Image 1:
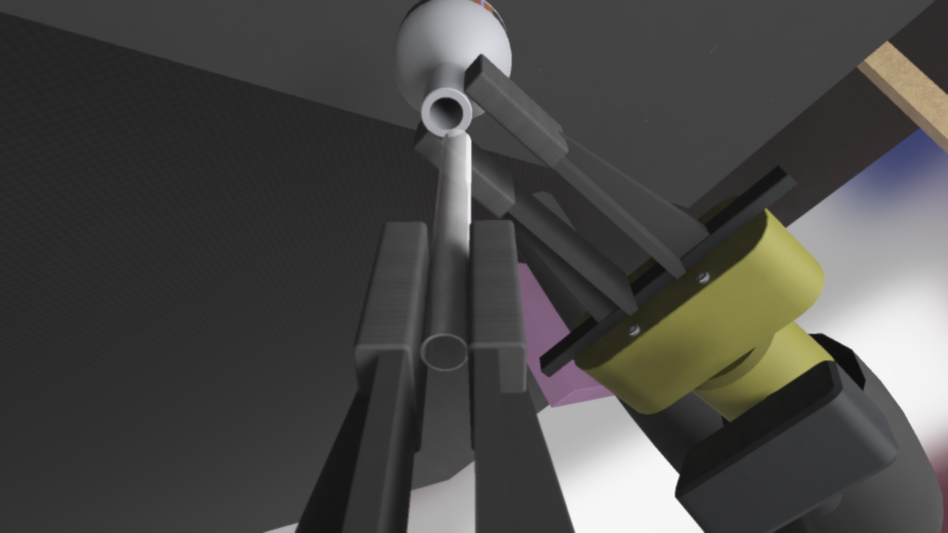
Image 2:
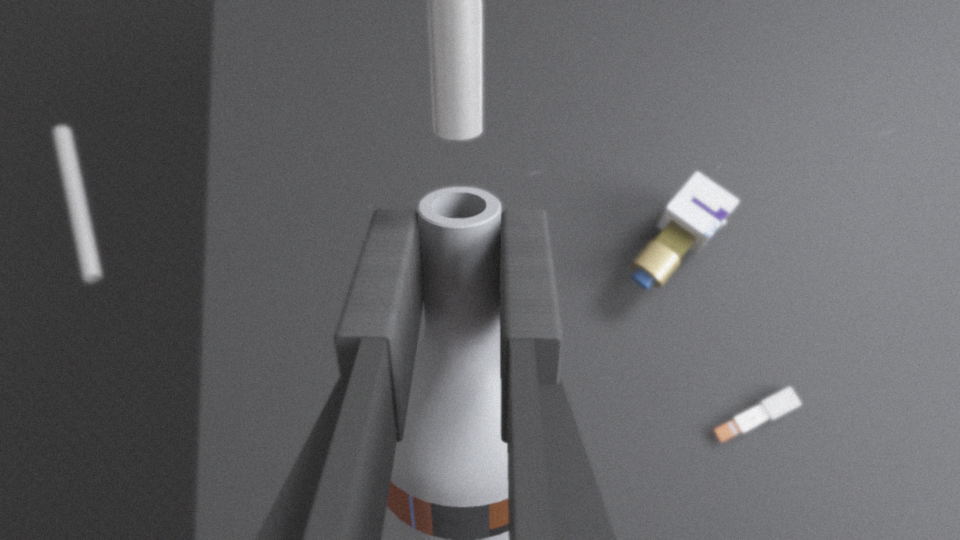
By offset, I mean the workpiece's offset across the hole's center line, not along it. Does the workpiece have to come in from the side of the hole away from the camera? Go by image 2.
No
